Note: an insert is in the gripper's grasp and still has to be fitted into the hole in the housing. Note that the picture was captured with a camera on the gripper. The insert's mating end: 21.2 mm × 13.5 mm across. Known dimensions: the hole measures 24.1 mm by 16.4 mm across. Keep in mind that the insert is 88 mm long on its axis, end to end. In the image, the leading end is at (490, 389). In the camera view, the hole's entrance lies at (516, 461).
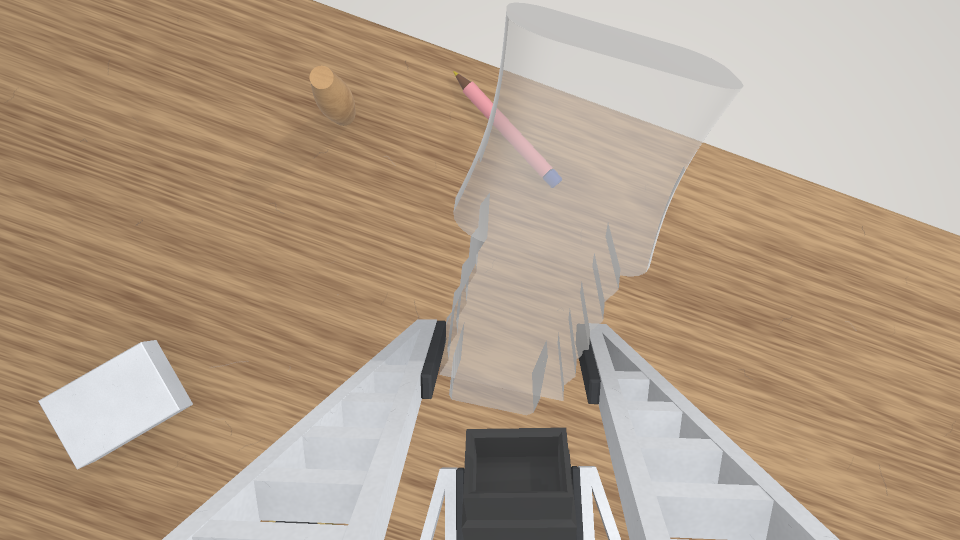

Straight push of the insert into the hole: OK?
Not yet. Swing the insert's rear end 18 degrees to the left and 6 degrees nearer to the camera, pivoting on its leading end. Shift the insert 6 mm to the right and 5 mm nearer to the camera. Then slide it straight in.

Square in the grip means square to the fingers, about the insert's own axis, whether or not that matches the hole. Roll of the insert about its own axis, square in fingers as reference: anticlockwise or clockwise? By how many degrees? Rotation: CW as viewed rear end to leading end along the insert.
1 degree anticlockwise
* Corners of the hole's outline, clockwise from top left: (474, 435), (558, 434), (563, 488), (472, 489)
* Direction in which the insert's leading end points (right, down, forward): [-0.25, 0.79, 0.57]
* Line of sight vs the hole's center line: 30 degrees
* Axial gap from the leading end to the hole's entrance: 26 mm
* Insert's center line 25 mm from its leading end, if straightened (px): (484, 321)
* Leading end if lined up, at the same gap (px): (514, 404)
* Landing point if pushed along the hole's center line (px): (494, 446)
